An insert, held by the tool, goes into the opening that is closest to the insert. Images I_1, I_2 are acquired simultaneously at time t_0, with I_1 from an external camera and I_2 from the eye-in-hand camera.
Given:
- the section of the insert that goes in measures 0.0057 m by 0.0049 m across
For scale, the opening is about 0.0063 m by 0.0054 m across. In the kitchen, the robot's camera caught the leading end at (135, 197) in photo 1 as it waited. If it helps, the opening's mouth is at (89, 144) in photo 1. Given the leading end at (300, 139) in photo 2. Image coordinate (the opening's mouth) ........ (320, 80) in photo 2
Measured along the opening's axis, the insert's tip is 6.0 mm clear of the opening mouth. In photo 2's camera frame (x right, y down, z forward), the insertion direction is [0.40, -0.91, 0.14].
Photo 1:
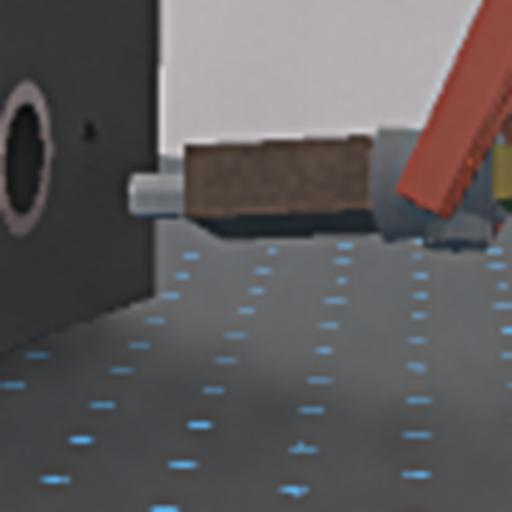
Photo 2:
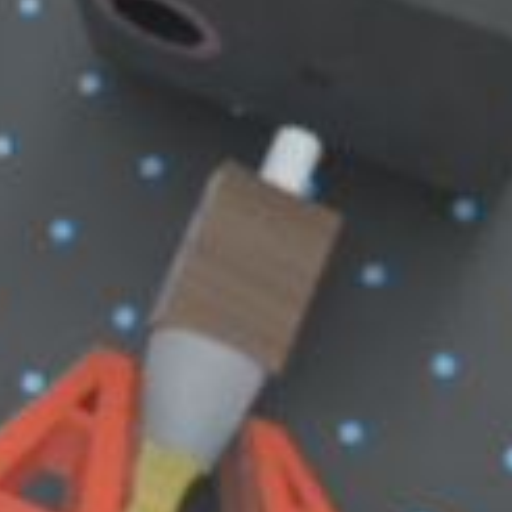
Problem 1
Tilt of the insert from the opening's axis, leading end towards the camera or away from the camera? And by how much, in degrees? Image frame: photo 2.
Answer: away, 6°
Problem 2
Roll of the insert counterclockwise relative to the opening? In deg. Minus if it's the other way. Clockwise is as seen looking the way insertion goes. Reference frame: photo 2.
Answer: -16
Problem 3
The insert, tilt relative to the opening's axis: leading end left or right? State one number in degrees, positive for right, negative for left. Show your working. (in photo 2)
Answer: Leading end at (300, 139)
50 mm back along its center line: (148, 498)
If it were straight, that would be at (145, 499)
The difference has a component of 2.2 px right
At about 8.27 px/mm, that's 2.2 / 8.27 = 0.3 mm
Its tail end leans asin(0.3 / 50) = 0° that way
Answer: 0
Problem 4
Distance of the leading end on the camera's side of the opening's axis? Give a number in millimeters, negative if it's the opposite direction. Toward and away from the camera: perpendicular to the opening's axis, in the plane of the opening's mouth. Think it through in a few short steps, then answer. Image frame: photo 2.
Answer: Photo 2: leading end at (300, 139), opening at (320, 80)
Photo 1: leading end at (135, 197), opening at (89, 144)
Let g be the gap along the axis, d the offset away from photo 2's camera, and s the offset to the right in photo 2
s ≈ 0.6 mm
In photo 2 it looks 7.8 mm out along the axis: 0.93 g + 0.35 d = 7.8
In photo 1 it looks 6.1 mm across the axis (down is positive): 1.0 d + 0.03 s = 6.1
Solving: g = 6.1 mm, d = 6.1 mm
Answer: -6.1
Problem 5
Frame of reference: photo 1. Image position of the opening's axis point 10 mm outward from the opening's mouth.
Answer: (168, 147)
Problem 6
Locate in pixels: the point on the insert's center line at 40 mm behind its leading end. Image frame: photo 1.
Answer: (464, 180)
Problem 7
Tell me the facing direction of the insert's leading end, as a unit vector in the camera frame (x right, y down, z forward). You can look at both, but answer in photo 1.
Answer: [-0.91, 0.04, 0.40]
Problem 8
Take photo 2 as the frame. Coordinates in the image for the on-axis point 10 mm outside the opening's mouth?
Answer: (290, 151)
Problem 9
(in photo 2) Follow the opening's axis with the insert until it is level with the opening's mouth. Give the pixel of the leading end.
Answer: (318, 98)
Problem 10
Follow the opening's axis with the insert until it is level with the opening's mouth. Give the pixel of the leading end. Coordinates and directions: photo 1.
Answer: (88, 194)
